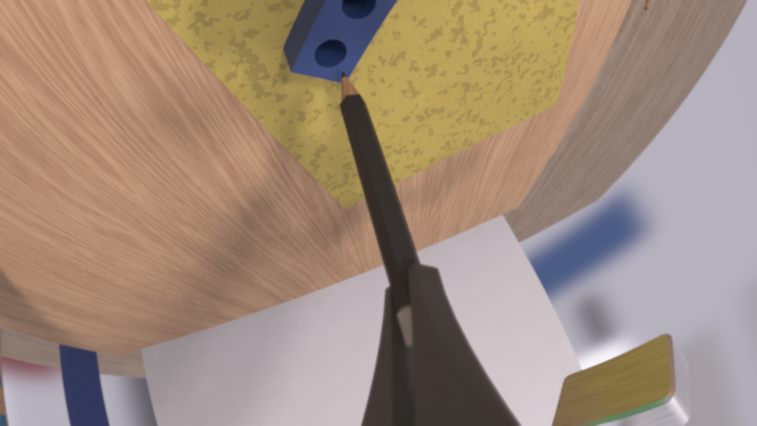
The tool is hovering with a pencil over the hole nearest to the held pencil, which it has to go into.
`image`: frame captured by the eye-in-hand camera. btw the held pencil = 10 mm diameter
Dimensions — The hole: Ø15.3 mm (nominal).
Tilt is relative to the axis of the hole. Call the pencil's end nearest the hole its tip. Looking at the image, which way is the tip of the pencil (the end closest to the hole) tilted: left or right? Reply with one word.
right
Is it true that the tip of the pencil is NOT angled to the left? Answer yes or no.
yes
